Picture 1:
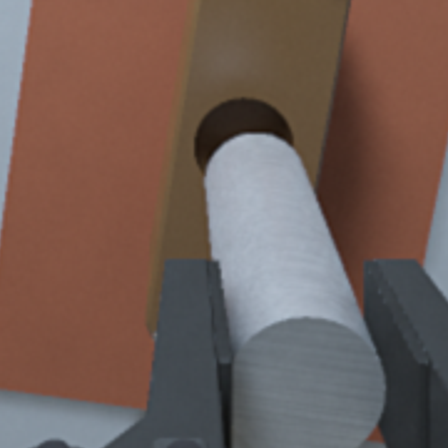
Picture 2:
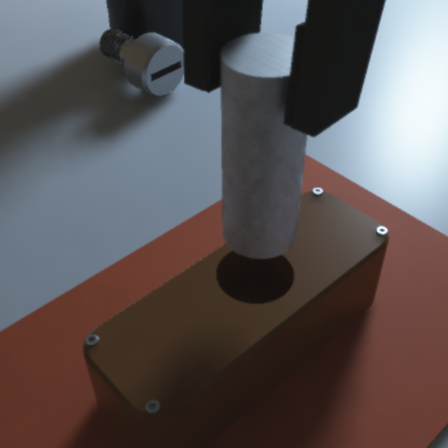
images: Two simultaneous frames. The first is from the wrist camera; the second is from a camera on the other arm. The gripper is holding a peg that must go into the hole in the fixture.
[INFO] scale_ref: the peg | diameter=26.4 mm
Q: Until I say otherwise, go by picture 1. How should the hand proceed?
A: It's lined up and straight, so guide it straight in.
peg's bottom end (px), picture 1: (255,181)
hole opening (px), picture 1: (243,146)
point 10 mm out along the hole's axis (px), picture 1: (247,162)
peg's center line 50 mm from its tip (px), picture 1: (286,313)
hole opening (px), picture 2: (255,273)
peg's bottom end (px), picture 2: (259,232)
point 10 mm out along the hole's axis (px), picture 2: (255,255)
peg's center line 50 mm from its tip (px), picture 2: (265,110)
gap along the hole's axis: 22.0 mm
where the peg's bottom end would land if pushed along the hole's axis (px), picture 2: (257,273)
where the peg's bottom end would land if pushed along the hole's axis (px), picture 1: (246,144)
